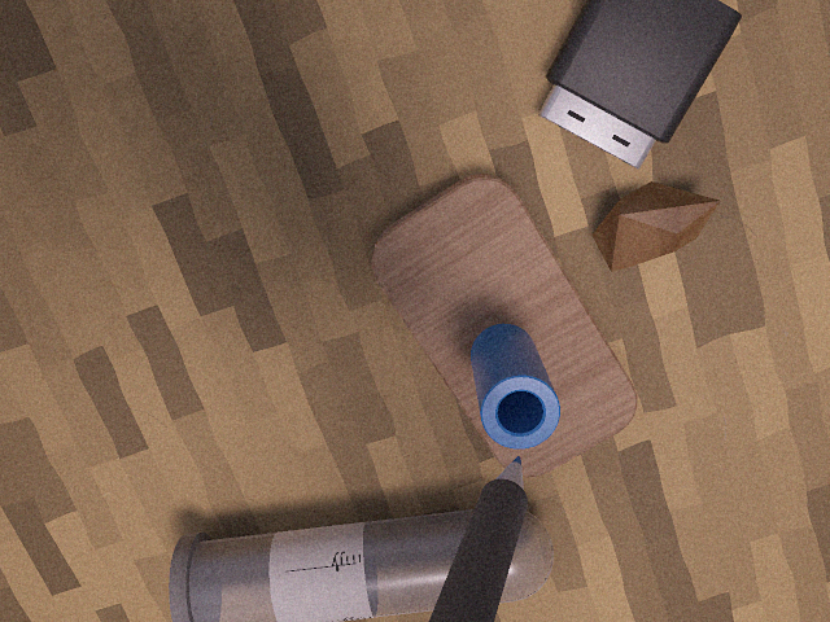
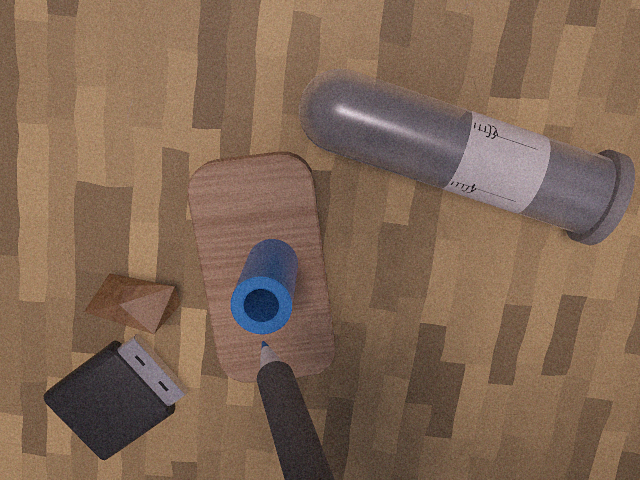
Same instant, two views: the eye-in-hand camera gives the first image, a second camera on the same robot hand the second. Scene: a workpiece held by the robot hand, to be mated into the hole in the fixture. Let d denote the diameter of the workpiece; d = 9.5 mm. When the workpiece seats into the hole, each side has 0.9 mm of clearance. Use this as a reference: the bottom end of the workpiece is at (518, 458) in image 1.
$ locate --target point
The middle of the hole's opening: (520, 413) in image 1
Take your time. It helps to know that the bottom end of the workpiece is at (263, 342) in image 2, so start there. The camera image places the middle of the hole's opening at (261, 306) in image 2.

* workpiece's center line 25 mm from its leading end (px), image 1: (497, 518)
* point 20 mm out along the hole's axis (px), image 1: (530, 448)
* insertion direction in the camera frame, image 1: [0.00, -0.28, 0.96]
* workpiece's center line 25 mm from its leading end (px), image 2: (280, 392)
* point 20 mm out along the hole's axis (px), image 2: (254, 332)
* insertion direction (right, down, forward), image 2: [0.00, -0.28, 0.96]
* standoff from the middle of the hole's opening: 24.5 mm
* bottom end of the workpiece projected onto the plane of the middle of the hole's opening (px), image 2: (270, 309)
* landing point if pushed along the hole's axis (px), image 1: (507, 414)

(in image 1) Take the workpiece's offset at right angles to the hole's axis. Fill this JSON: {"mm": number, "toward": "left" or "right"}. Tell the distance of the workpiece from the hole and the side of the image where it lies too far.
{"mm": 3.2, "toward": "left"}

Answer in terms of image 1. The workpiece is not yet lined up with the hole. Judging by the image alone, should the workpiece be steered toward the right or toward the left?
Toward the right

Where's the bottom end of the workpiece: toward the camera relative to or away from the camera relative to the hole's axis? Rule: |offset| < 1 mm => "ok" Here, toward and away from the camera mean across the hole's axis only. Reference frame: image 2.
ok

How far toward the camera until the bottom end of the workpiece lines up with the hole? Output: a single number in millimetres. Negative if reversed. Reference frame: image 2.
0.3
